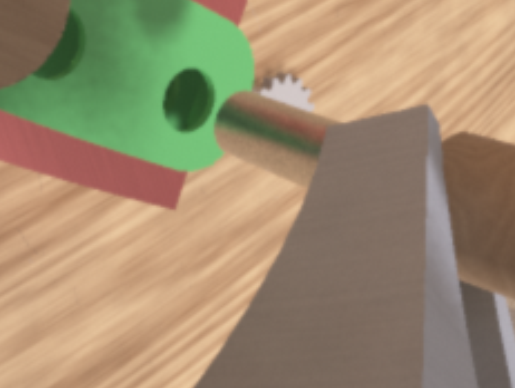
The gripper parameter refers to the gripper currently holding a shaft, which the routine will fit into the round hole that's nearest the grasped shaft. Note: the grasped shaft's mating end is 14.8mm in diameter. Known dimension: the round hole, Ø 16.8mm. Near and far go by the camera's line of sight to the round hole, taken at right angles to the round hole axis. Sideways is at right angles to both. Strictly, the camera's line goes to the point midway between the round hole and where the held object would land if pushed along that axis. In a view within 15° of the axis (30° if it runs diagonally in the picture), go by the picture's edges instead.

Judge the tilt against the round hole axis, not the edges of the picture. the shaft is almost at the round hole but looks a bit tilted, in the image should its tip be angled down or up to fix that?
its tip should be angled down.
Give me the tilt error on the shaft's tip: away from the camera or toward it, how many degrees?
Away from the camera, 2°
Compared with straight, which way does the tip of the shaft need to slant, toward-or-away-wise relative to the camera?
Toward the camera
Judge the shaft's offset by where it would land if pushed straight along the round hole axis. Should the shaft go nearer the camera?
No
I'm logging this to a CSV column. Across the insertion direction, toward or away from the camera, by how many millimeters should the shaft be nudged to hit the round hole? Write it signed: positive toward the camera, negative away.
-7
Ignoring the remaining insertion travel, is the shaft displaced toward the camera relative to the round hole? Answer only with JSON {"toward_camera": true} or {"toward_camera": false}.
{"toward_camera": true}
